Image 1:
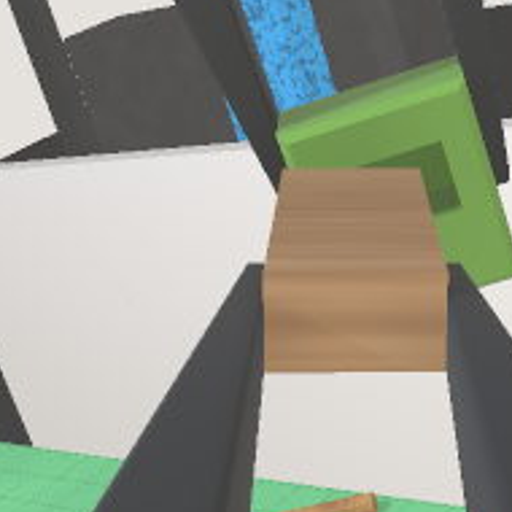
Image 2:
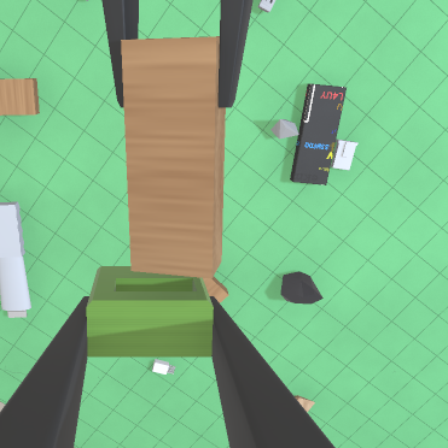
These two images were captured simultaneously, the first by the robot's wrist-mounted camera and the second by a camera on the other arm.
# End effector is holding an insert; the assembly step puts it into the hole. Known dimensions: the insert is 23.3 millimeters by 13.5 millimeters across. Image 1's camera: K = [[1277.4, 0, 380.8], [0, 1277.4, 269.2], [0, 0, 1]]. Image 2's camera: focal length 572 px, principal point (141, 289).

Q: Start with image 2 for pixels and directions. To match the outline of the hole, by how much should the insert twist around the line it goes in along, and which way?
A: Anticlockwise, 19°.

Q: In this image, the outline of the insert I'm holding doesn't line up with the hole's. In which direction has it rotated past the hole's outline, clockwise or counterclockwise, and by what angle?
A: Clockwise, 19°.

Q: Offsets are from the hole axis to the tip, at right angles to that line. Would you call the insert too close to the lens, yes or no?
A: Yes

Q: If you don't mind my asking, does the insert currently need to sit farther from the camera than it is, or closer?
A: farther

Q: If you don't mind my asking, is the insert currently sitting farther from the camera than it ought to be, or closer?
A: closer

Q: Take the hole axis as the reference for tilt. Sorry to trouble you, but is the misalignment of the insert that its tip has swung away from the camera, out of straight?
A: Yes

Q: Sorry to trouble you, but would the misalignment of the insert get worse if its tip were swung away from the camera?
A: Yes

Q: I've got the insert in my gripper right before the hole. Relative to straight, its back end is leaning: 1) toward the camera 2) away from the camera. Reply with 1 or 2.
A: 1

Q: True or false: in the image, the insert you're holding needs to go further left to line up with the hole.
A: True

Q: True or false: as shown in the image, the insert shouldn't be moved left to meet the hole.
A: False

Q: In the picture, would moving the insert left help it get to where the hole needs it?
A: Yes

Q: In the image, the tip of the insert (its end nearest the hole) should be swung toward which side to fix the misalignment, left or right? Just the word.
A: left
